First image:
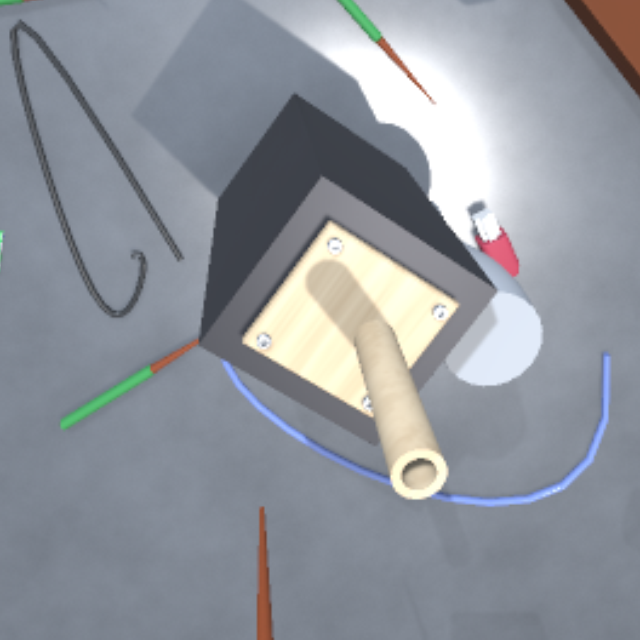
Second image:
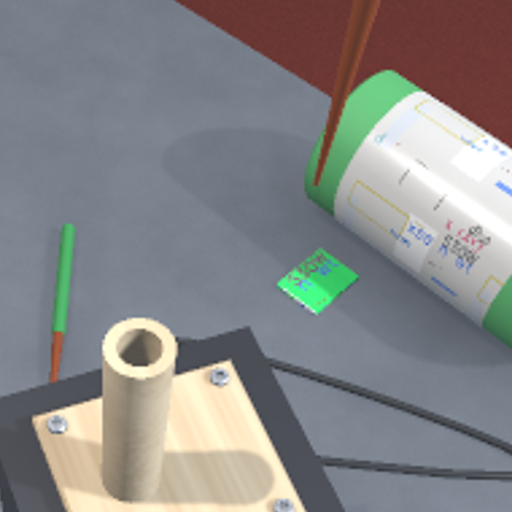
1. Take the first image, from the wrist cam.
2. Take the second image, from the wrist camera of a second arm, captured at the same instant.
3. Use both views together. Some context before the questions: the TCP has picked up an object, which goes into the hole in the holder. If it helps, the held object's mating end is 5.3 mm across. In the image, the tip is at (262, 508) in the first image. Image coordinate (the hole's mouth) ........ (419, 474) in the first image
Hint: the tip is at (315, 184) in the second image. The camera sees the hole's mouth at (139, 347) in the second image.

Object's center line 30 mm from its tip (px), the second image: (354, 44)
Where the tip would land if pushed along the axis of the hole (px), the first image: (260, 440)
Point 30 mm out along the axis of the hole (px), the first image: (461, 601)
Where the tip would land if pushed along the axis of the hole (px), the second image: (297, 250)
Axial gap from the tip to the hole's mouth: 18.0 mm
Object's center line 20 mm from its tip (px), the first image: (264, 610)
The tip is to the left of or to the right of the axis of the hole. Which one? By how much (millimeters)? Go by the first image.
Left, 38.9 mm
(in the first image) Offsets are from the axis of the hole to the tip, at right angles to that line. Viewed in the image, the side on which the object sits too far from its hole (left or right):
Left
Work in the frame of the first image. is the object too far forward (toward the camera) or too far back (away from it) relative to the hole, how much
too far forward, 20.2 mm
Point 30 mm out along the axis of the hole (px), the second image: (147, 240)
